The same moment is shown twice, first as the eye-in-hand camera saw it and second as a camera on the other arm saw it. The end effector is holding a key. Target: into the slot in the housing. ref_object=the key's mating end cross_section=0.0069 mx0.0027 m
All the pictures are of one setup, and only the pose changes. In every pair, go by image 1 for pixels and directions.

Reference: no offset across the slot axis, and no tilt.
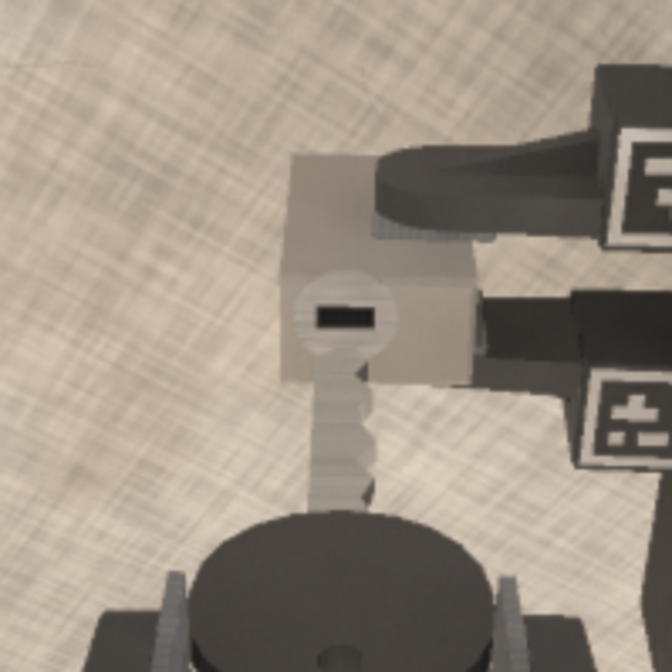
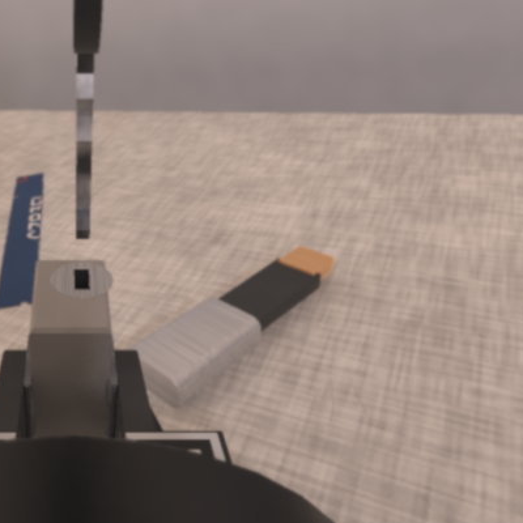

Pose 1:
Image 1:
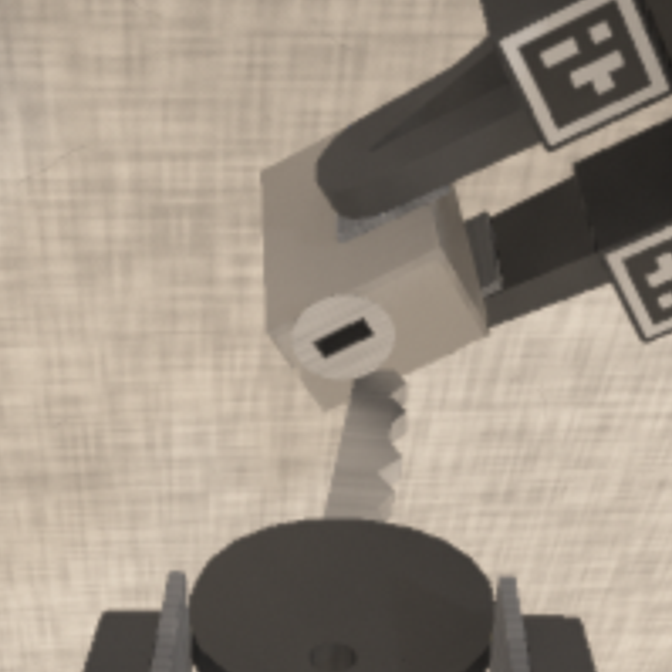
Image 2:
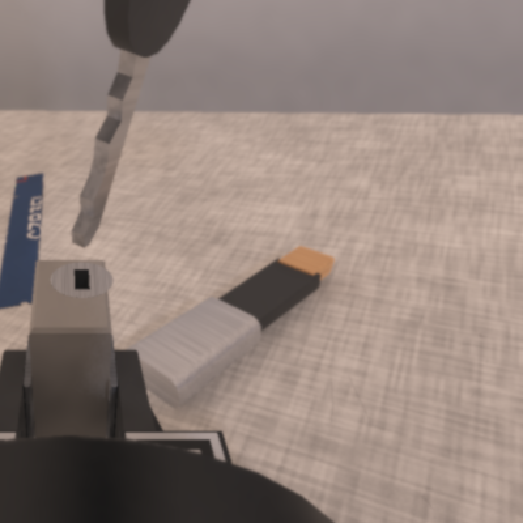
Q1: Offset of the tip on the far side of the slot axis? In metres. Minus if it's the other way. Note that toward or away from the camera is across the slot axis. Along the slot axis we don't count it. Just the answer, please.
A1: -0.001

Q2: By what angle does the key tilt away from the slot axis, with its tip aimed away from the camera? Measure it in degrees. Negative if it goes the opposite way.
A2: 12
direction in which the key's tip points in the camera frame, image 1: [0.10, -0.49, 0.87]
